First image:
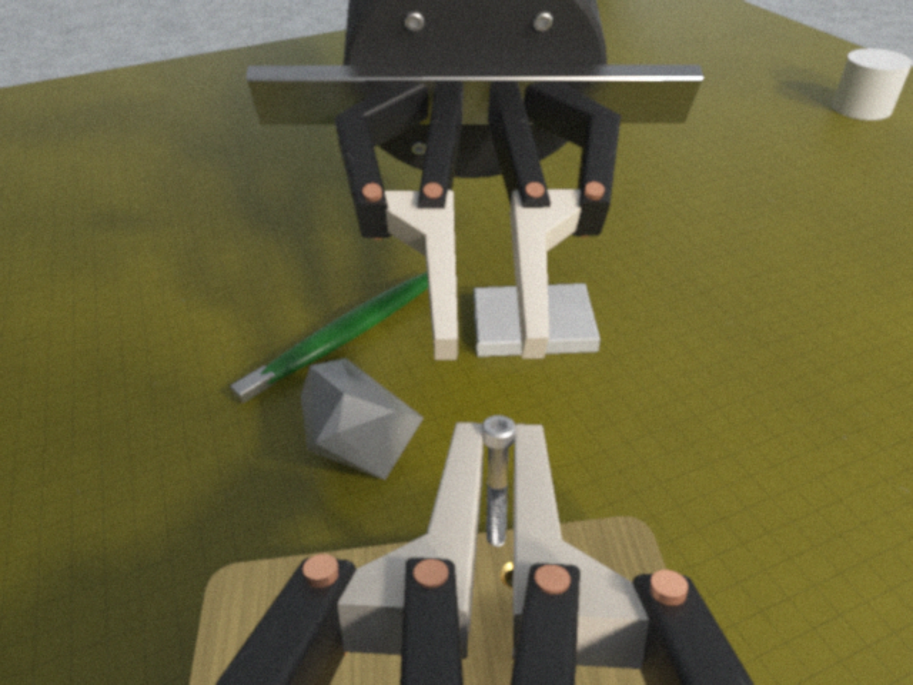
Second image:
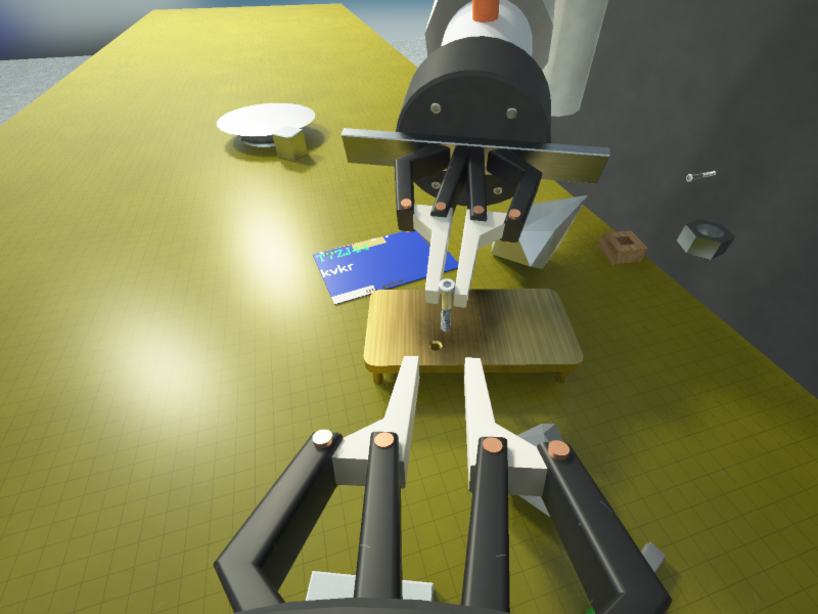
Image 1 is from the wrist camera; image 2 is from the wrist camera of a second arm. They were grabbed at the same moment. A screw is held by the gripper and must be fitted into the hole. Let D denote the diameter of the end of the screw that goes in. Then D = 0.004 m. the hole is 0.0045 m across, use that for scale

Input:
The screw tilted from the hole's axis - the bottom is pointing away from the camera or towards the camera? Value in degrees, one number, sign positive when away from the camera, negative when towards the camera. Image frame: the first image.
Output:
-10

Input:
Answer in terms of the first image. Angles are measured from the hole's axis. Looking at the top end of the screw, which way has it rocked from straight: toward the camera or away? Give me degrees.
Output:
Away from the camera, 10°

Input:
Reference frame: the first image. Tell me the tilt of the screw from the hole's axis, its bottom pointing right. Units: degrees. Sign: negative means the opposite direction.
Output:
-1

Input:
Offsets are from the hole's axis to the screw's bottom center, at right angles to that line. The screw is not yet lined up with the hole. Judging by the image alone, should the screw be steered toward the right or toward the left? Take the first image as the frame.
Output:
Toward the right

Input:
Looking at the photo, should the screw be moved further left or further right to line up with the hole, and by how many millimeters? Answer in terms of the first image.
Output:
Further right, 4.1 mm
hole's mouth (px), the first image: x=514, y=575
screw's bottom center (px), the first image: x=495, y=539
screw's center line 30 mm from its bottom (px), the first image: x=498, y=426
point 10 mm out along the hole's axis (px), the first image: x=515, y=551
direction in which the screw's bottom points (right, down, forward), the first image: [0.01, 0.85, 0.53]
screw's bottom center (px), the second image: x=445, y=327
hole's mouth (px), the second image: x=435, y=345
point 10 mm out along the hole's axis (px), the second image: x=436, y=331
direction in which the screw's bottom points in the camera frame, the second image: [0.04, 0.58, 0.81]
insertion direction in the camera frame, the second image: [0.00, 0.71, 0.70]
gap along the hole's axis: 13.5 mm
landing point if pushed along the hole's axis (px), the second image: x=444, y=347
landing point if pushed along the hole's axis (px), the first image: x=495, y=572

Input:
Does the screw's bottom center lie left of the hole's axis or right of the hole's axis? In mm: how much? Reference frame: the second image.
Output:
right, 4.1 mm

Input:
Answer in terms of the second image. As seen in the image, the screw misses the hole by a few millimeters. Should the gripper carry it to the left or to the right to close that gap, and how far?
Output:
To the left, 4.1 mm

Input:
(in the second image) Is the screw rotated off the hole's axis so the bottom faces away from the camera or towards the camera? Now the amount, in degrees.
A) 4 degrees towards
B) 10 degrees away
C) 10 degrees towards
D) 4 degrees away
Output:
B

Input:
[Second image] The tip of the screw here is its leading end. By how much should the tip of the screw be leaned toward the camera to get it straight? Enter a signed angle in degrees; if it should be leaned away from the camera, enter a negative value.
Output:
10°
